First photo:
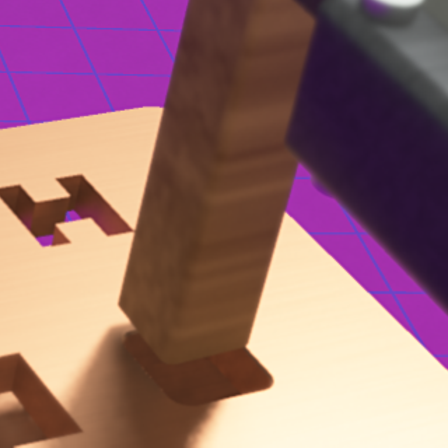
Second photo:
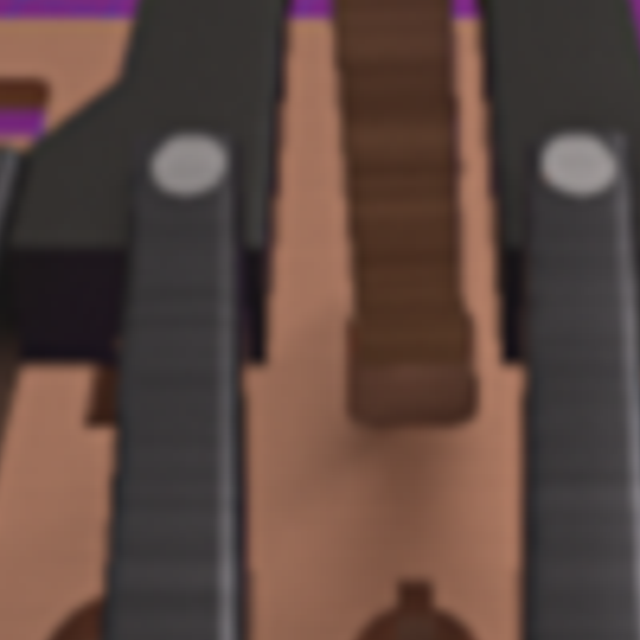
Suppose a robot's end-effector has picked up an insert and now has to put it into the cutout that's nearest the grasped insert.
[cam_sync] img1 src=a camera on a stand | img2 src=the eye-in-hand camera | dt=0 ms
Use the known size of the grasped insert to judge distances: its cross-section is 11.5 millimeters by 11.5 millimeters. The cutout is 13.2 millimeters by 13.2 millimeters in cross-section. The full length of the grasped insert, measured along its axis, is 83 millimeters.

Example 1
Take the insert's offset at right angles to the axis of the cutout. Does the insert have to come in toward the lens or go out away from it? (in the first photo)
in
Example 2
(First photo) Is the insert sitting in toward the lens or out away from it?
out
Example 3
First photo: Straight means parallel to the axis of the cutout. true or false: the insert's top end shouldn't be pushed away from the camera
false
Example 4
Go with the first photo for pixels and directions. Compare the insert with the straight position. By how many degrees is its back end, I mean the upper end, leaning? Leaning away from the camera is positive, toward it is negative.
-4°
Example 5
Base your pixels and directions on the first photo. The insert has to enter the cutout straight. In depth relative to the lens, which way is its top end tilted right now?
Toward the lens
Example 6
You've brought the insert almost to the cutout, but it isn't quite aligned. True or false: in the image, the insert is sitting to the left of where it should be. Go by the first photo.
True
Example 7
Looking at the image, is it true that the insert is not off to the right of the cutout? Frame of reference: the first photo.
Yes
